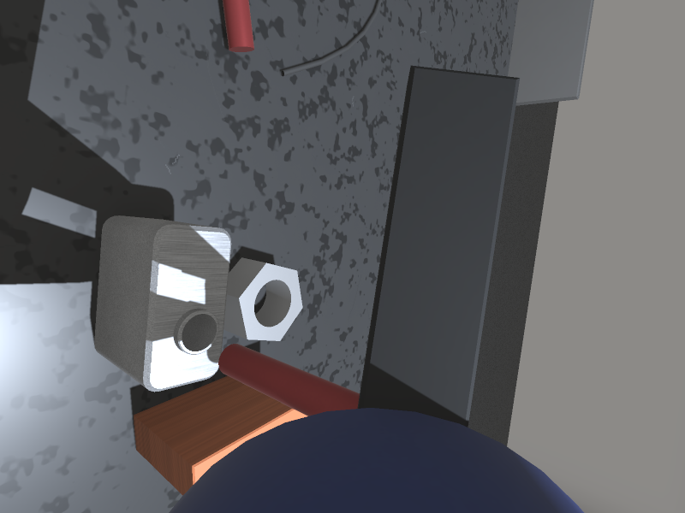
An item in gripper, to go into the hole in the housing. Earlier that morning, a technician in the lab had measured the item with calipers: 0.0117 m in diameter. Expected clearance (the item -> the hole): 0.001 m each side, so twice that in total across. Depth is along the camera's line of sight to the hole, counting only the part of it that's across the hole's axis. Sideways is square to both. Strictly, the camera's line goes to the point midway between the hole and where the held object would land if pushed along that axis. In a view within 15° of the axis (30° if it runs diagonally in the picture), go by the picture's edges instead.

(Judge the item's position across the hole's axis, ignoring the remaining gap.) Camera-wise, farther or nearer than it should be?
Farther

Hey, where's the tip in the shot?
(232, 359)

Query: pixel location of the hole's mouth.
(199, 332)

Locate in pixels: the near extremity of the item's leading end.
(221, 353)

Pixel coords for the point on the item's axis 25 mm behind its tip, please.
(277, 379)

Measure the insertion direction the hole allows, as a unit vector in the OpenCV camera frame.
[-0.77, -0.13, 0.62]

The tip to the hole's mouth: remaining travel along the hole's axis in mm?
4.4 mm

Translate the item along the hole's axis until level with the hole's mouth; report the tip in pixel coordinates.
(225, 355)

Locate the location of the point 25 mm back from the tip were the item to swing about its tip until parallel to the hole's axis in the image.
(276, 381)
